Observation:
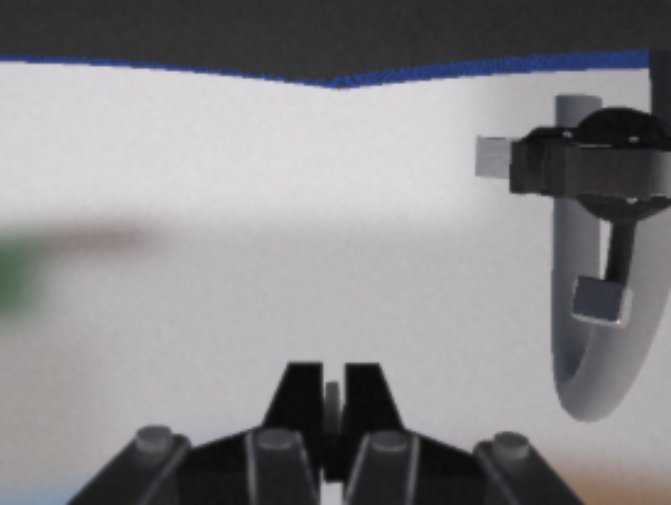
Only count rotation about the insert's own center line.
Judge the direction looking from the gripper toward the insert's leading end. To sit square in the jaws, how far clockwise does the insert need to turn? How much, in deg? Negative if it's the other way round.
7

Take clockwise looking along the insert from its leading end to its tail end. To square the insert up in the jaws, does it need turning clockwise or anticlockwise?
Anticlockwise

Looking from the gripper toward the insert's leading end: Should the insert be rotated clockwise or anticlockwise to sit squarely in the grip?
Clockwise

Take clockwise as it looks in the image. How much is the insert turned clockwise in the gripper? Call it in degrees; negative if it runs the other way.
-7
